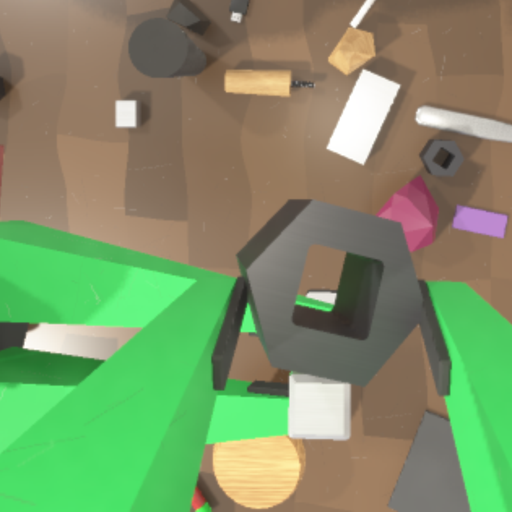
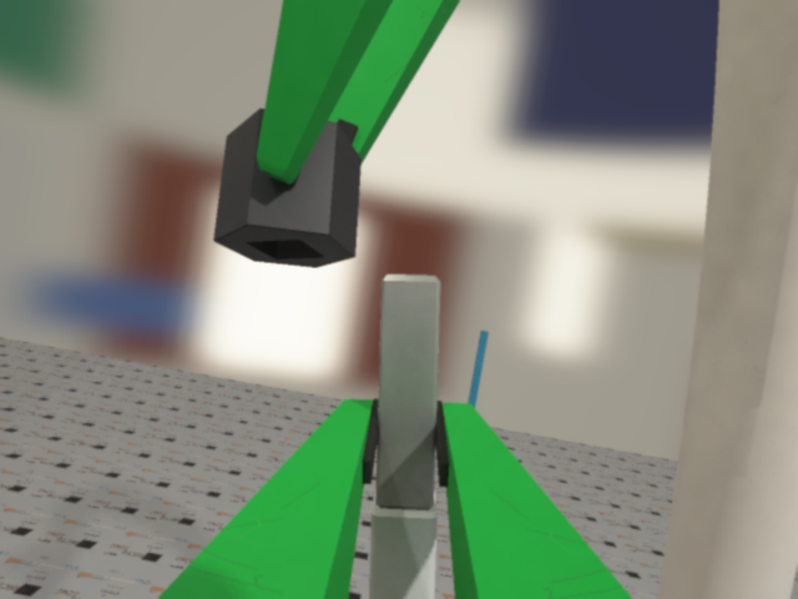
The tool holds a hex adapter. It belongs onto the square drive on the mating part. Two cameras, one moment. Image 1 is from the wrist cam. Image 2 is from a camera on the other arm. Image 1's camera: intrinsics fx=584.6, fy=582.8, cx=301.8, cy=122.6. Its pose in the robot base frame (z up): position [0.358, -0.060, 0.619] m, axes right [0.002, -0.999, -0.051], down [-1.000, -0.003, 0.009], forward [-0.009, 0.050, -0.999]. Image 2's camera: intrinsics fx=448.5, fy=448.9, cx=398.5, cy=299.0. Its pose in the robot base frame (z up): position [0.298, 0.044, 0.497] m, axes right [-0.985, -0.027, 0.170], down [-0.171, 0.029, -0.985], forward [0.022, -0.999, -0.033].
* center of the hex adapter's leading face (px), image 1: (309, 272)
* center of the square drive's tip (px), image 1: (319, 408)
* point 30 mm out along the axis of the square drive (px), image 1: (315, 477)
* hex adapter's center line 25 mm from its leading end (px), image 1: (338, 292)
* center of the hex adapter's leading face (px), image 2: (287, 250)
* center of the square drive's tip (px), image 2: (411, 275)
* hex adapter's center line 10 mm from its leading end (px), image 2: (290, 208)
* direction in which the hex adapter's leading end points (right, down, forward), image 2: [-0.04, 0.98, -0.20]
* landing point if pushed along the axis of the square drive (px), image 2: (286, 271)
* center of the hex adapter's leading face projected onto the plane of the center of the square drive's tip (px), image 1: (310, 269)

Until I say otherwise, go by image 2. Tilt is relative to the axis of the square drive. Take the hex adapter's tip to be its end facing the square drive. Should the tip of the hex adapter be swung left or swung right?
It should be swung right.

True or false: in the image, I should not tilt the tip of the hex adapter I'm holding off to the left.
True

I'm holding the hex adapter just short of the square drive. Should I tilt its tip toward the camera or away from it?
Away from the camera.

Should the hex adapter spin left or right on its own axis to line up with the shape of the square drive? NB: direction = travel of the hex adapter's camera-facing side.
right
